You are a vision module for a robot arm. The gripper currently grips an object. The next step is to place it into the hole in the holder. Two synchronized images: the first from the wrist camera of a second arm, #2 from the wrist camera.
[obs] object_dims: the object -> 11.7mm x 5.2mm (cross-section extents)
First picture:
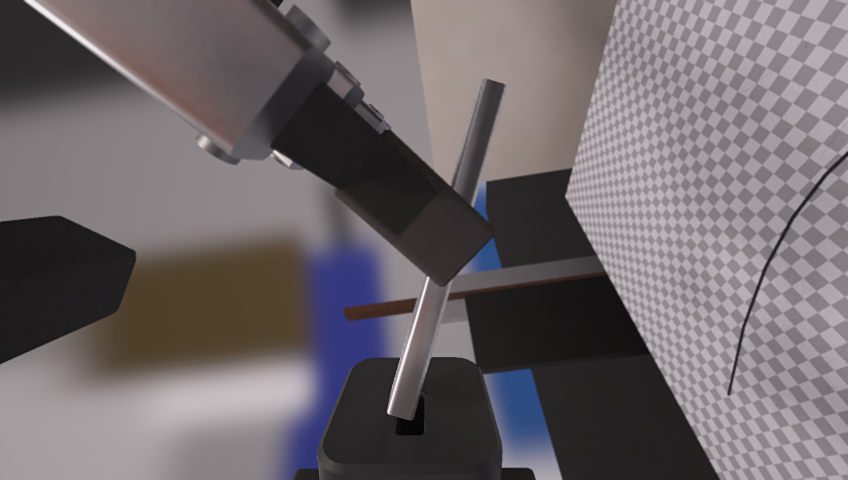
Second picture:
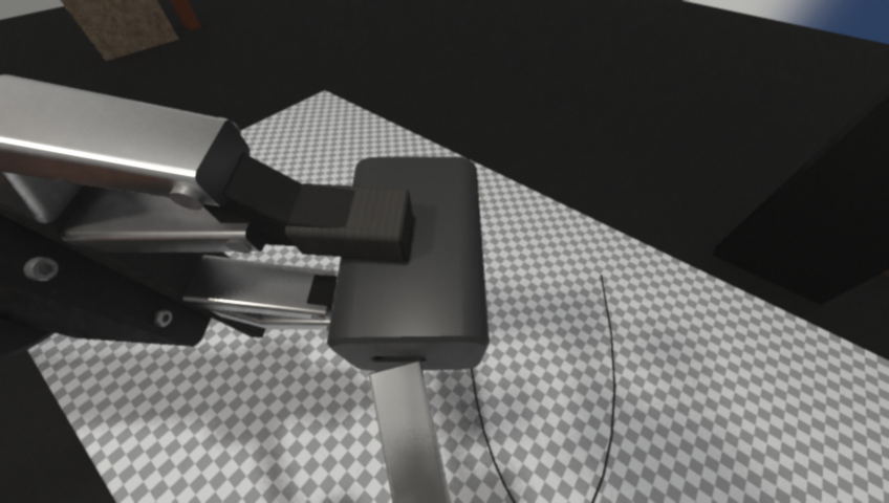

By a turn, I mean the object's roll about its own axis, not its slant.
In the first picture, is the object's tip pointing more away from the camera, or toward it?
Away
